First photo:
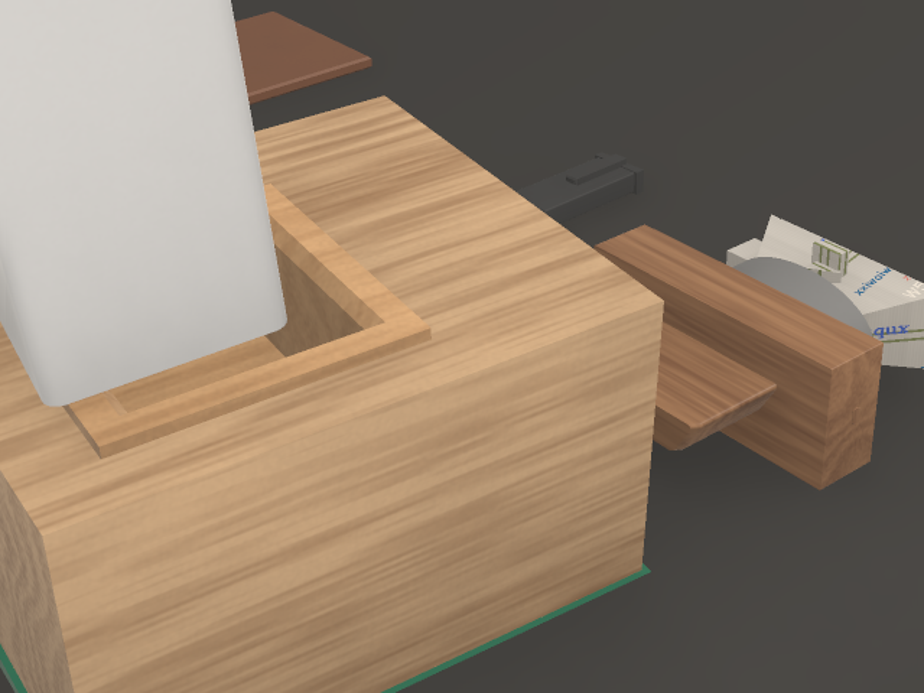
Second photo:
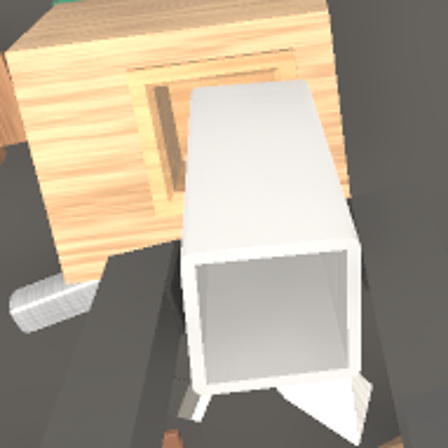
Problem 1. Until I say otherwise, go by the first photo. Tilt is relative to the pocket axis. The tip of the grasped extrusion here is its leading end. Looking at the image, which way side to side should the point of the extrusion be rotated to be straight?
Left
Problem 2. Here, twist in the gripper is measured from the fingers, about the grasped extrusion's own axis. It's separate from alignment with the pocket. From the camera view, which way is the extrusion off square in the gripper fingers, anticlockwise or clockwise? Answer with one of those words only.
clockwise
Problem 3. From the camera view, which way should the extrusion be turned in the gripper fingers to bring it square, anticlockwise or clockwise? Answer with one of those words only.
anticlockwise
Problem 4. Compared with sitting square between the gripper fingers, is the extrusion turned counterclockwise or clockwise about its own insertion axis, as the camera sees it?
Clockwise
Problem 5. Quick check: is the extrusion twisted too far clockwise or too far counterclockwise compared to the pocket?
clockwise
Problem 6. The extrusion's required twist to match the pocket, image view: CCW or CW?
CCW
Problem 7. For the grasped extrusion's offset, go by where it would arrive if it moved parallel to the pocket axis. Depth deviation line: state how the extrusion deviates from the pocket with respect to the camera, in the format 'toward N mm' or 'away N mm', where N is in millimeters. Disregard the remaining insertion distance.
toward 2.6 mm
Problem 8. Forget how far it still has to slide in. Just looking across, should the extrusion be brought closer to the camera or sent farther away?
farther away
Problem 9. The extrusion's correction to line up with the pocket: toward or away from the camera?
Away
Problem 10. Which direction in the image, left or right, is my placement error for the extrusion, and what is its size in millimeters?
Left, 7.6 mm
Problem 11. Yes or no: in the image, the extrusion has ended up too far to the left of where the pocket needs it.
Yes
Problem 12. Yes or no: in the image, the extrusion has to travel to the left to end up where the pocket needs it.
No
